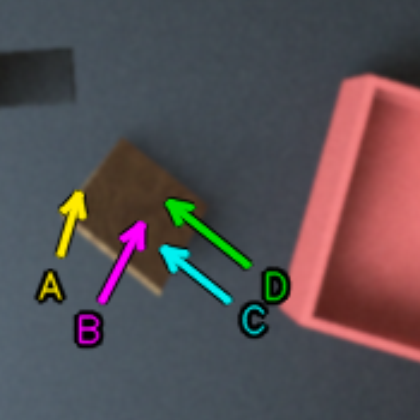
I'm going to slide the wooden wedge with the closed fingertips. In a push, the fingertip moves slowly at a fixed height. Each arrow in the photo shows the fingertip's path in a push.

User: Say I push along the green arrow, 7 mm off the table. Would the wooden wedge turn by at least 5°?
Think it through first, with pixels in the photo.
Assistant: The push goes from (247, 264) to (170, 203).
In the photo, it goes mostly left.
The center of mass is at (129, 220).
The push's line passes above the center of mass.
Pushing left, above the center of mass, turns it counterclockwise.
Answer: Yes
